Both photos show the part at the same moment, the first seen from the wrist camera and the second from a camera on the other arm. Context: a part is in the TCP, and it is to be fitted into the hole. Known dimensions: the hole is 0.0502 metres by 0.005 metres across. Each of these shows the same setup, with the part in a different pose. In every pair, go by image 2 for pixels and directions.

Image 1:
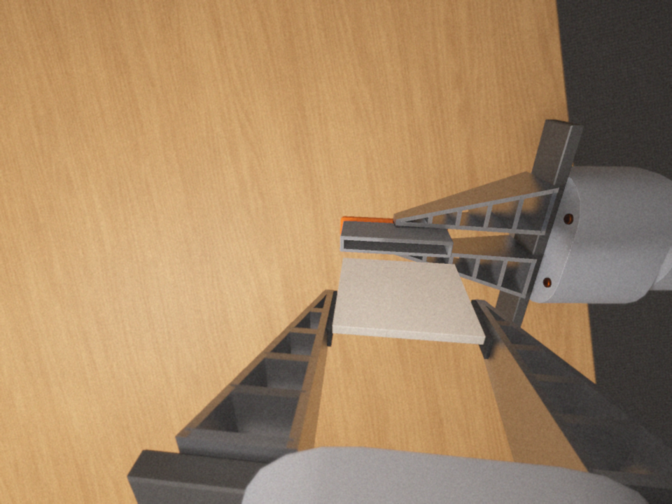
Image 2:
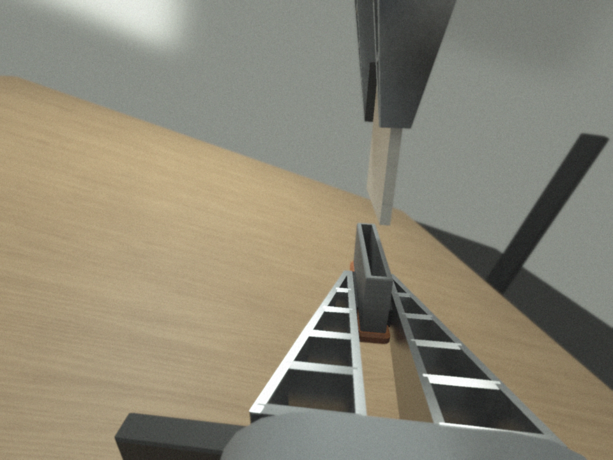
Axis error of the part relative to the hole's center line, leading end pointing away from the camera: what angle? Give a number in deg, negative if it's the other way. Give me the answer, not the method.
0
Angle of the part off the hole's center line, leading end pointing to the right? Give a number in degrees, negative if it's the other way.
0

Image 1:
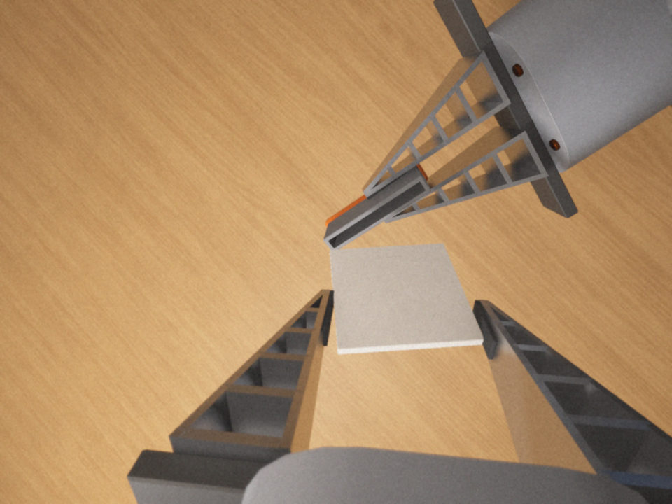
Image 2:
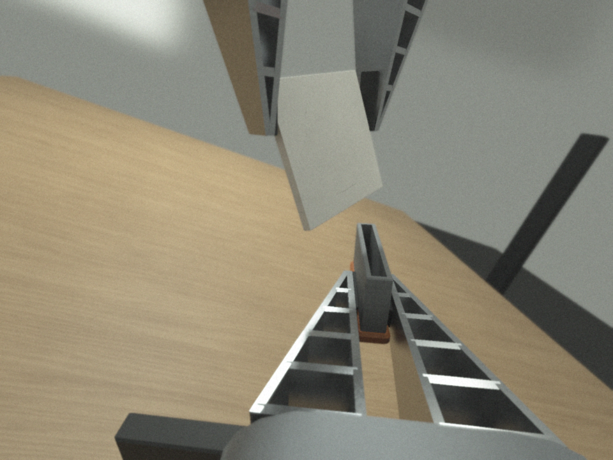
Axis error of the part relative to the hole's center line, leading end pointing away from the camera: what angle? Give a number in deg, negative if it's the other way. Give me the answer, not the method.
-1
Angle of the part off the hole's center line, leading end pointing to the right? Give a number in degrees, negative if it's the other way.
19

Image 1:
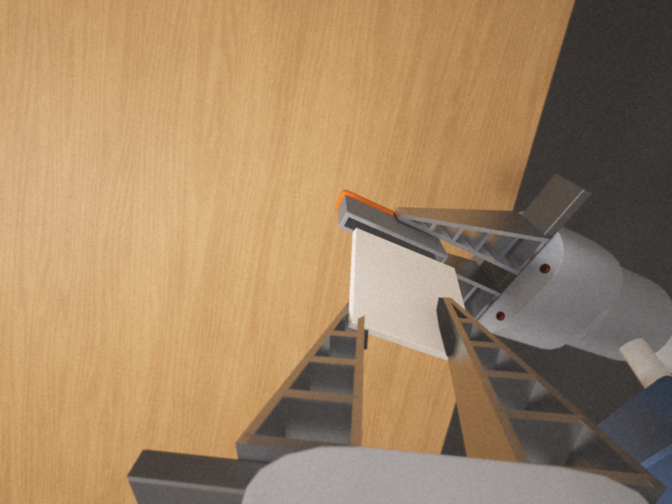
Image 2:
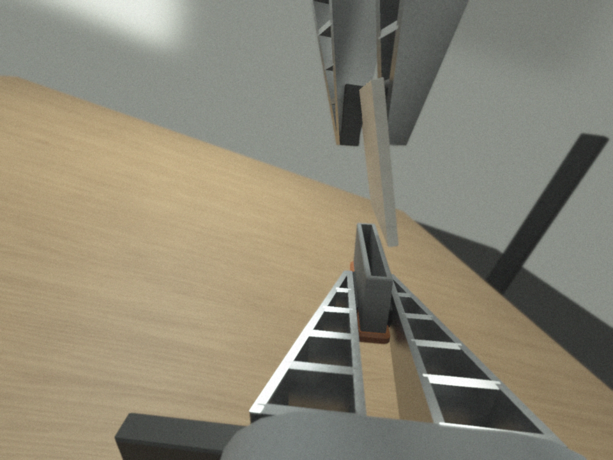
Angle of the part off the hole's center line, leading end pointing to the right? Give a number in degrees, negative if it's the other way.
12

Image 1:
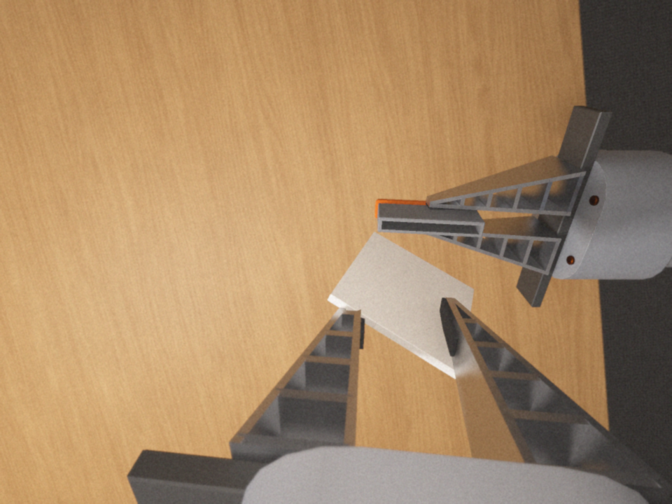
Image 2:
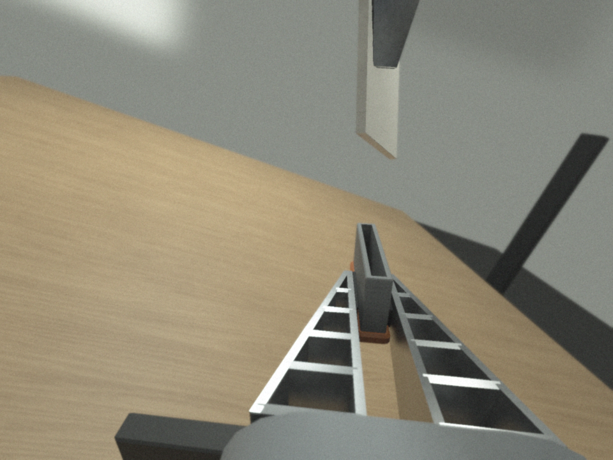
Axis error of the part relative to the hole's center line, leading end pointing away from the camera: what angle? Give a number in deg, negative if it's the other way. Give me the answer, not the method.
-17
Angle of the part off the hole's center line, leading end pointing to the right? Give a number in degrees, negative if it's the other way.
5
